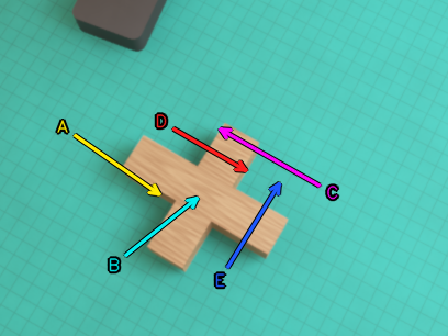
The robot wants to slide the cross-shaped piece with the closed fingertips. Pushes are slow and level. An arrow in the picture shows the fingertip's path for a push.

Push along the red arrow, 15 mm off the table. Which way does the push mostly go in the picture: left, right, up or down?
right

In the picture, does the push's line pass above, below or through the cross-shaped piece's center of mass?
Above it

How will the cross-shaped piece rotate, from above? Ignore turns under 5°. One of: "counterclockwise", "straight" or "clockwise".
clockwise
